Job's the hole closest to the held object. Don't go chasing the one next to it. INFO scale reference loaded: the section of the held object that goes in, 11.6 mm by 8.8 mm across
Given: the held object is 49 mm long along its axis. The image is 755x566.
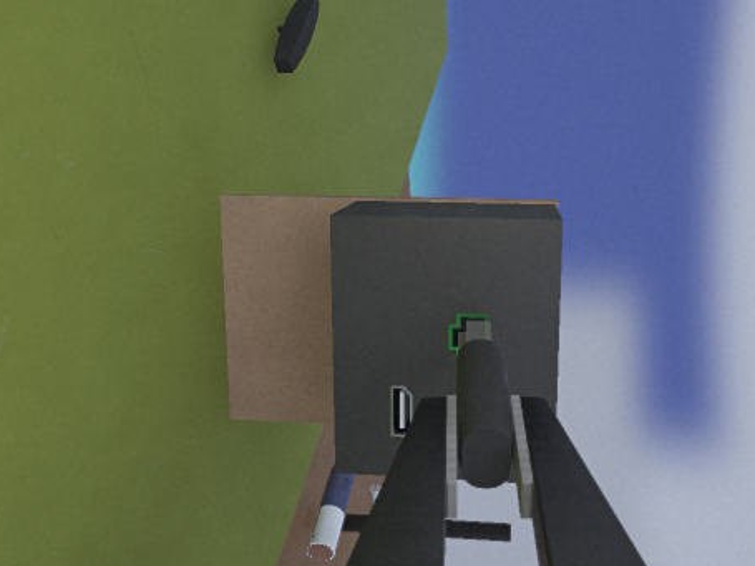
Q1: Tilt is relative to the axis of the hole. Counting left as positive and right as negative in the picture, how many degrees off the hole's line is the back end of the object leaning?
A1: -6°
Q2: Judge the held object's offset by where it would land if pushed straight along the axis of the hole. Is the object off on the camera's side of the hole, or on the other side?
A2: the camera's side
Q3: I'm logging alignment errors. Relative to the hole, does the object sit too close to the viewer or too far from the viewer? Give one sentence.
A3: It sits too close to the viewer.
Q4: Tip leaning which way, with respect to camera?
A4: Toward the camera.
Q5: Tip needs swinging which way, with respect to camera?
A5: Away from the camera.
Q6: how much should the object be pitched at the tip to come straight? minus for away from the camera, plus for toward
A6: -9°
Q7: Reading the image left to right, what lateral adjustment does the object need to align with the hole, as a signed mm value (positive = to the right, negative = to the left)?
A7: -2 mm
